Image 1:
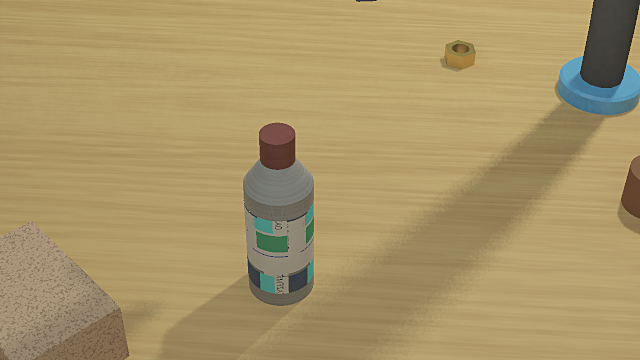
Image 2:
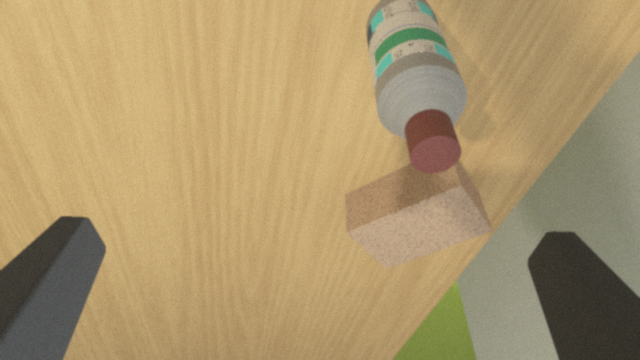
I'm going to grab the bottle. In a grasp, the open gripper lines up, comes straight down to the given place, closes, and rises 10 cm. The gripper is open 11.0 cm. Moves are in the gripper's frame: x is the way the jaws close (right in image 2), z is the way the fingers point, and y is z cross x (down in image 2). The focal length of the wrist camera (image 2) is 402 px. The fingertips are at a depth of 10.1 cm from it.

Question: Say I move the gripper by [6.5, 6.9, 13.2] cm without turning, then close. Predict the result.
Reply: It's held firmly, and lifts cleanly.

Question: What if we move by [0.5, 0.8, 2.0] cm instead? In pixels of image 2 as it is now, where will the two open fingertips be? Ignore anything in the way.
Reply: [152, 197] and [518, 208]

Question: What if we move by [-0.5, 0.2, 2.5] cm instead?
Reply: [117, 168] and [485, 180]

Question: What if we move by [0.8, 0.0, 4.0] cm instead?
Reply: [175, 133] and [517, 144]

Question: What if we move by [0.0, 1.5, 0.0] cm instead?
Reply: [117, 265] and [515, 277]

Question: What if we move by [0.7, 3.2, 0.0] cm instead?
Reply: [160, 296] and [518, 307]

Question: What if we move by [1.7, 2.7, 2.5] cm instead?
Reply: [206, 225] and [527, 235]

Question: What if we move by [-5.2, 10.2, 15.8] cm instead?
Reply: [168, 139] and [324, 144]
